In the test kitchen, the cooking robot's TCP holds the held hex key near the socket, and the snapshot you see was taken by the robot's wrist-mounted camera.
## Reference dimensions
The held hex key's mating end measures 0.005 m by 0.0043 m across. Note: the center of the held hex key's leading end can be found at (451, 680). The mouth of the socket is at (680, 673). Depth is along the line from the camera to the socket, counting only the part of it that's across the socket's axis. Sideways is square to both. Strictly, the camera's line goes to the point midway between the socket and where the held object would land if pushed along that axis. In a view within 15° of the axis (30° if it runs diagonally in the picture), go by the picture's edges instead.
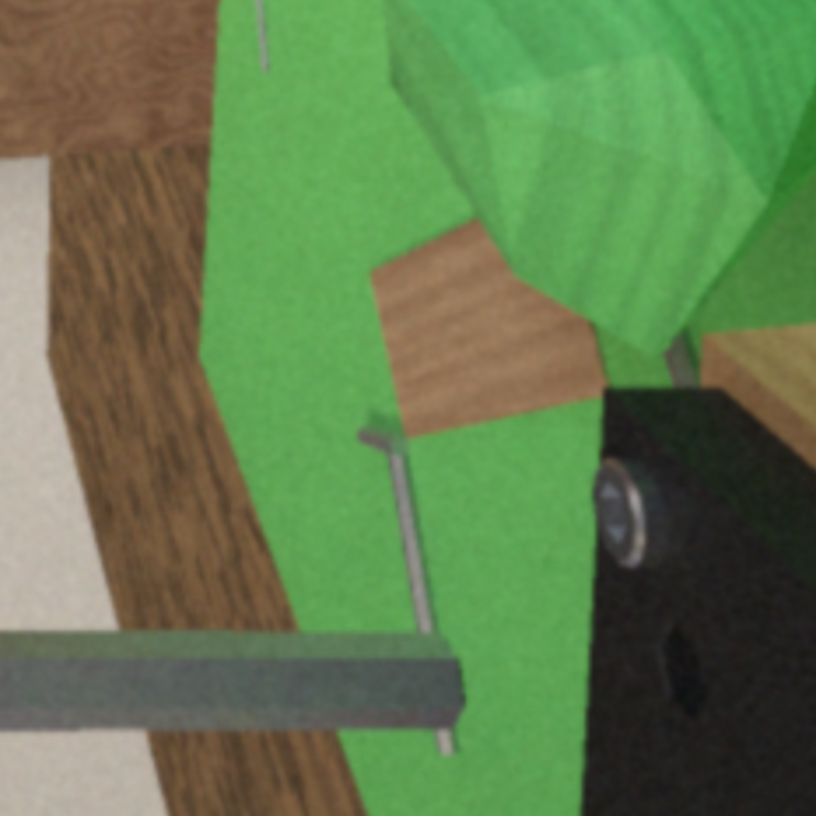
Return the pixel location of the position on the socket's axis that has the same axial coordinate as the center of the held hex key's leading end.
(427, 674)
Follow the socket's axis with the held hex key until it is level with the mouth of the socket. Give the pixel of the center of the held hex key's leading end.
(711, 679)
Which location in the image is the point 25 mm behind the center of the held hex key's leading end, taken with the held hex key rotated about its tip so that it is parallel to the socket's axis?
(35, 682)
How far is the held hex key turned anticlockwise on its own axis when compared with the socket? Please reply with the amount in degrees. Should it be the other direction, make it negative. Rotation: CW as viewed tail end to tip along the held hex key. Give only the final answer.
0
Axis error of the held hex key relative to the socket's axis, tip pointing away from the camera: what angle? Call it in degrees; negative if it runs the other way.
0
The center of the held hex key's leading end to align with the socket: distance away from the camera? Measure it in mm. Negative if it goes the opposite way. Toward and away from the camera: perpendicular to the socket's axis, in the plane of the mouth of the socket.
3.7
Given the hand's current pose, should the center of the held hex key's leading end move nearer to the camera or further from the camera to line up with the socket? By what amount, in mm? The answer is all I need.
further, 3.7 mm
